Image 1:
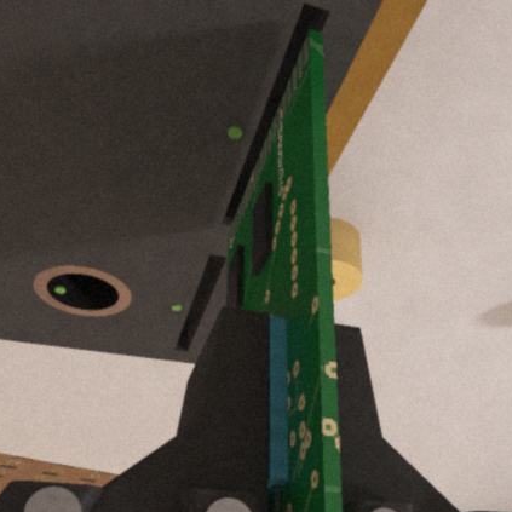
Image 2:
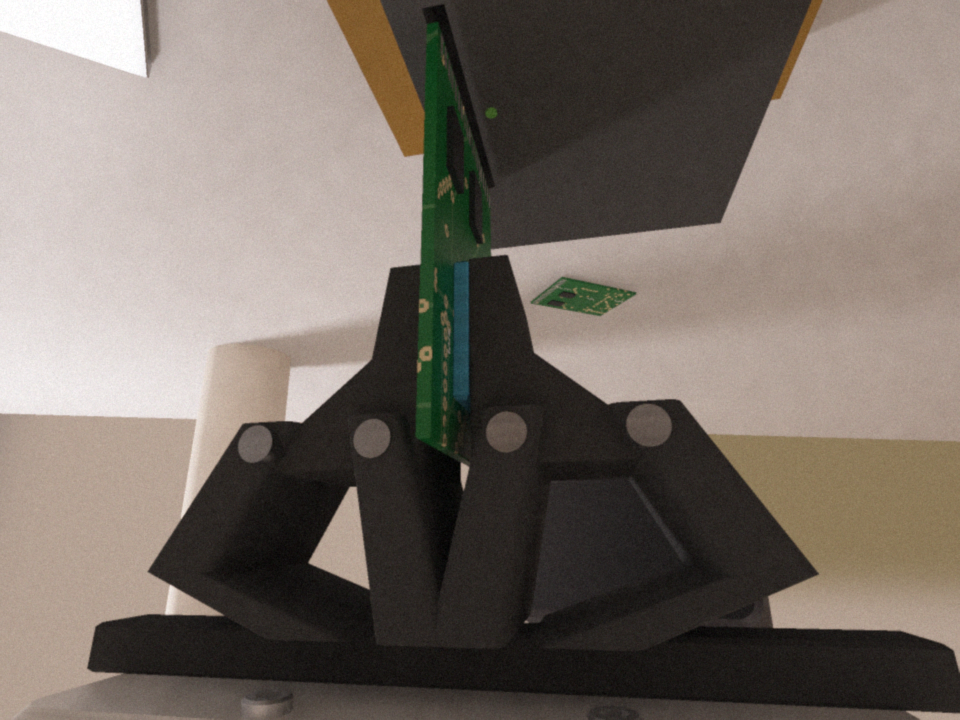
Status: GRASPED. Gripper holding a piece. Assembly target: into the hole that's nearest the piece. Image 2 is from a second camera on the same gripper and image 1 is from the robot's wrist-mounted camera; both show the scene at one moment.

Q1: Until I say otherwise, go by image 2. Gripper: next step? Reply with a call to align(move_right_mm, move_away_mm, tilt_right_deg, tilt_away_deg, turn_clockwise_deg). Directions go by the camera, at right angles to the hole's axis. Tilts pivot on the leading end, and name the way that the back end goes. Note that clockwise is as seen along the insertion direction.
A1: align(0.2, 0.2, 0, 0, 0)
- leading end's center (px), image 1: [266, 152]
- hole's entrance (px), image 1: [265, 138]
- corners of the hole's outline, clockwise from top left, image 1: [303, 3], [330, 11], [239, 227], [221, 223]
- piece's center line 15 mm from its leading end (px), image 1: [266, 242]
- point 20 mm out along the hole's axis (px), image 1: [265, 259]
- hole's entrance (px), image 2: [466, 116]
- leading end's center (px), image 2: [464, 125]
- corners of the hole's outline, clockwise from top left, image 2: [421, 8], [444, 3], [495, 187], [480, 189]
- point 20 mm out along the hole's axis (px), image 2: [466, 216]
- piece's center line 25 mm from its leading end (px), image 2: [465, 254]
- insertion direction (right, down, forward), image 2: [-0.01, -0.95, 0.32]
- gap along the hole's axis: 2.2 mm
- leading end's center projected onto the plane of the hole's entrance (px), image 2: [464, 115]
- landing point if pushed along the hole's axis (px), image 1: [266, 139]

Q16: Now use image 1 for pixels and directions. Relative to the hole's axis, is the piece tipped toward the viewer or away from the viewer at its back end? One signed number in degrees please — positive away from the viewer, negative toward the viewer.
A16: 0
